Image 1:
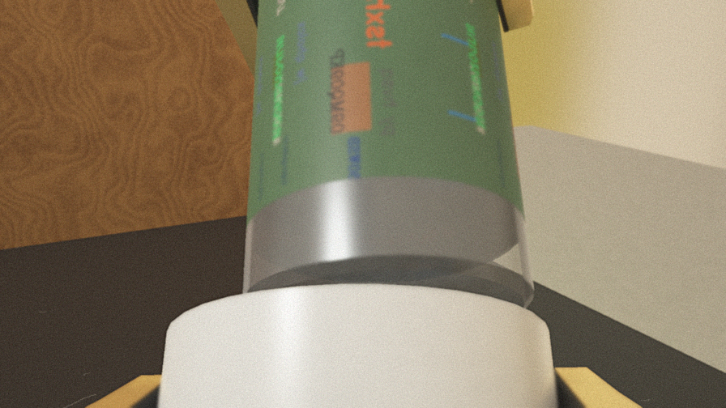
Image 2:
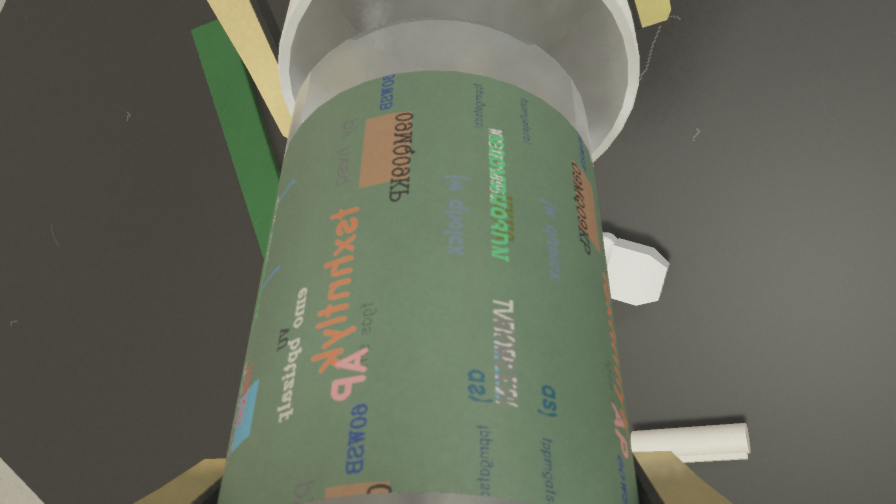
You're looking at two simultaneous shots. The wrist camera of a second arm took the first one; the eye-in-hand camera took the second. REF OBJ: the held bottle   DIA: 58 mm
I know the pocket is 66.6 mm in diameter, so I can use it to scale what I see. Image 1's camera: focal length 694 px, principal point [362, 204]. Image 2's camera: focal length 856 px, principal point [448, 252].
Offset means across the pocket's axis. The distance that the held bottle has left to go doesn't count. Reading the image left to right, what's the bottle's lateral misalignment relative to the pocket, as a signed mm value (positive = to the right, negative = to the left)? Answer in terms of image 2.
-3.2 mm
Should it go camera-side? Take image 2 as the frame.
Yes.
